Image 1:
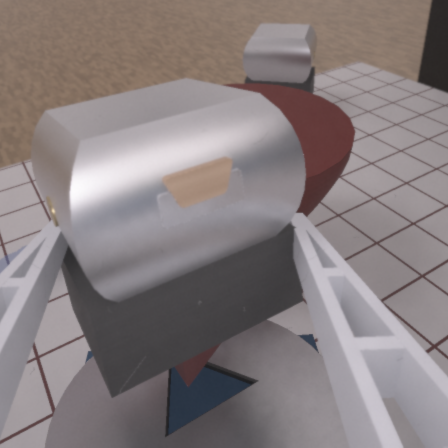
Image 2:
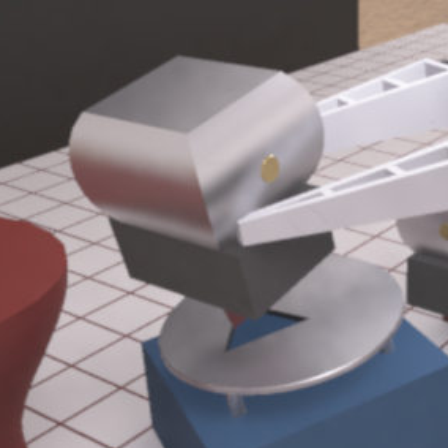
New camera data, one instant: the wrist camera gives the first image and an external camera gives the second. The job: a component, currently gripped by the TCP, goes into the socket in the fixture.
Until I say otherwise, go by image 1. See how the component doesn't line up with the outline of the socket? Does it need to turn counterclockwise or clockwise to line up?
clockwise
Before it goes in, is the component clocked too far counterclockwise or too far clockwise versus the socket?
counterclockwise
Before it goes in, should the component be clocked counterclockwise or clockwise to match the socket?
clockwise
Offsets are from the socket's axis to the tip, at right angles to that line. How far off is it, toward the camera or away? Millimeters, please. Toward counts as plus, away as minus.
-4 mm
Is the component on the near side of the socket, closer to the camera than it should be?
No
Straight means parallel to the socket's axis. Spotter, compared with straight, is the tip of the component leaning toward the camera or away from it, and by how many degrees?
Toward the camera, 4°
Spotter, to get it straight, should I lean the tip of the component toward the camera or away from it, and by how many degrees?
Away from the camera, 4°
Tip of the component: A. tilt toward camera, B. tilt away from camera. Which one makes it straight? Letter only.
B
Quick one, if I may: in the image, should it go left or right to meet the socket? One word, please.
right
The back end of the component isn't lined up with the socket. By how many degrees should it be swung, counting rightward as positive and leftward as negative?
+4°
